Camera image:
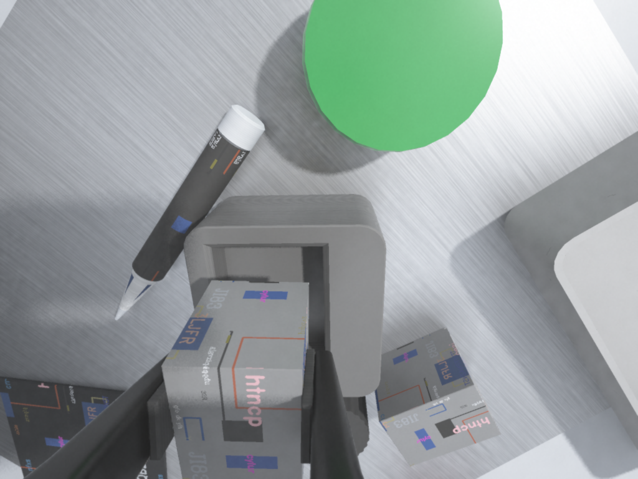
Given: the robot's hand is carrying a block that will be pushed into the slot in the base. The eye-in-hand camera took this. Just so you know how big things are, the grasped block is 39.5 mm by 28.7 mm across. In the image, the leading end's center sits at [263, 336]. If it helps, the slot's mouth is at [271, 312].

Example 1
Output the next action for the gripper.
Roll the block 3° counterclockwise, as seen from its tail end. Then slide it straight in.
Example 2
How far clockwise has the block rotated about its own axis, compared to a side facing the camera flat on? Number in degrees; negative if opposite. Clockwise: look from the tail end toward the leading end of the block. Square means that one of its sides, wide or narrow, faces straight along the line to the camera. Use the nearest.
-14
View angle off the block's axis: 38°
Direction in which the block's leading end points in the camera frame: [0.01, -0.38, 0.92]
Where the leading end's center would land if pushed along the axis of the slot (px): [269, 315]
